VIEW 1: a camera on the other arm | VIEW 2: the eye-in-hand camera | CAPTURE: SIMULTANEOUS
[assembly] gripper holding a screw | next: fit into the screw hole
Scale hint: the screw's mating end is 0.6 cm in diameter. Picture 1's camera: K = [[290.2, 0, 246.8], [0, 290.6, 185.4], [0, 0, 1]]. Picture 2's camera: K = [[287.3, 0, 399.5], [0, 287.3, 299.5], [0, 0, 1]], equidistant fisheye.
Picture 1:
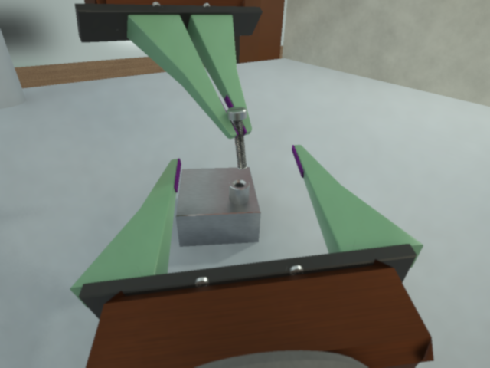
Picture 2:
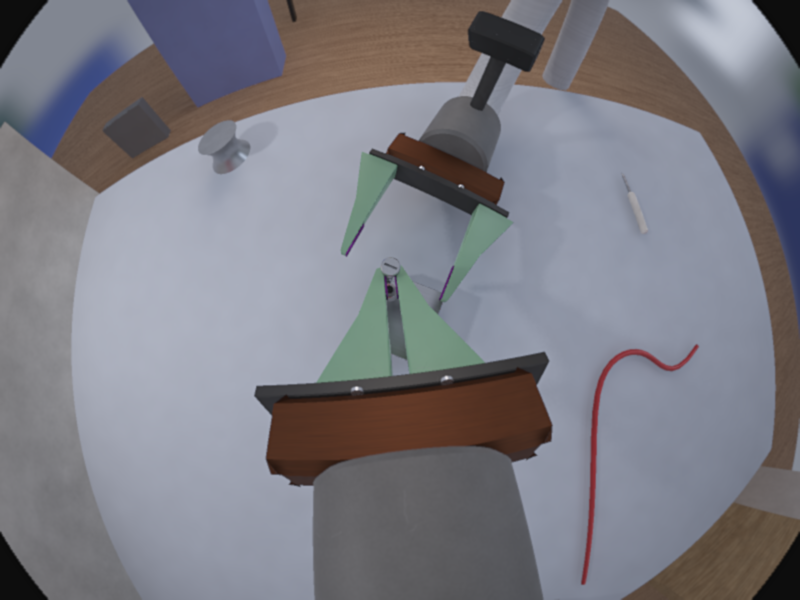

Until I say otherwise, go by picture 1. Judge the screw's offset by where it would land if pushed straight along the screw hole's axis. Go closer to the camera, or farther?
Farther.

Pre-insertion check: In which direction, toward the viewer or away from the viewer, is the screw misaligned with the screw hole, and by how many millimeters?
Toward the viewer, 2.5 mm

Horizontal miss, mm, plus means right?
1.6 mm

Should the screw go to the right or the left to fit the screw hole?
It should go to the left.

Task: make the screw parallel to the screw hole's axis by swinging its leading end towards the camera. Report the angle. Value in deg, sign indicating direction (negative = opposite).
-1

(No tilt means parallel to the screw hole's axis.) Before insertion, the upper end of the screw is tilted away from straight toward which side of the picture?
Left
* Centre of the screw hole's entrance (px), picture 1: (239, 183)
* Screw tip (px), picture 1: (242, 167)
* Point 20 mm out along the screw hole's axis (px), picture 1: (239, 157)
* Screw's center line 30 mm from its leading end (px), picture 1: (237, 122)
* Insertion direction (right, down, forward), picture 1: [-0.04, 0.84, 0.55]
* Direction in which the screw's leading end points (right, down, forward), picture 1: [0.08, 0.85, 0.53]
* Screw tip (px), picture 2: (388, 279)
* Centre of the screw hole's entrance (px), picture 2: (389, 288)
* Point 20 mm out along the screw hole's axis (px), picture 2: (387, 281)
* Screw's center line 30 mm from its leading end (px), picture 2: (390, 269)
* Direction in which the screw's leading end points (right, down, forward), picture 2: [-0.08, 0.14, 0.99]
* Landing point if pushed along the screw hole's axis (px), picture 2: (388, 285)
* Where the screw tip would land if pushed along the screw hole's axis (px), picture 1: (241, 185)

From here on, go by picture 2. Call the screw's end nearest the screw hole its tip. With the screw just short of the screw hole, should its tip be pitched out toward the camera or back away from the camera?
Out toward the camera

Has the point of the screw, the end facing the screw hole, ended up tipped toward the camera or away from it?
Away from it
